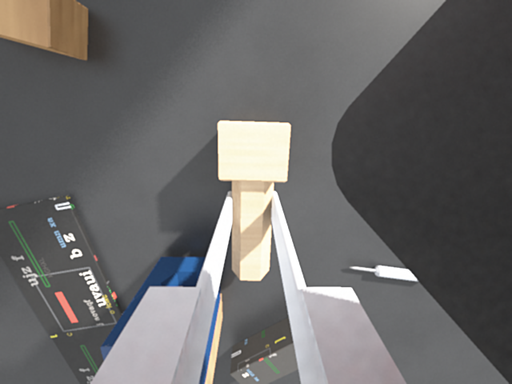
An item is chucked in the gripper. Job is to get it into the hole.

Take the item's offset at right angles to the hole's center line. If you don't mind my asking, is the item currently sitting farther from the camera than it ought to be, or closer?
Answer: farther

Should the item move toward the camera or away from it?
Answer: toward

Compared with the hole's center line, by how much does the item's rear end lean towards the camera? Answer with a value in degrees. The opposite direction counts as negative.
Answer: -1
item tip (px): (250, 271)
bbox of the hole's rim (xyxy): [161, 271, 201, 296]
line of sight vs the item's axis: 54 deg

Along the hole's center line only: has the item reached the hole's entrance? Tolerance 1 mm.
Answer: yes
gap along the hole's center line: 0.5 mm
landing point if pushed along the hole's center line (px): (250, 271)
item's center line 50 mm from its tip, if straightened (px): (251, 201)
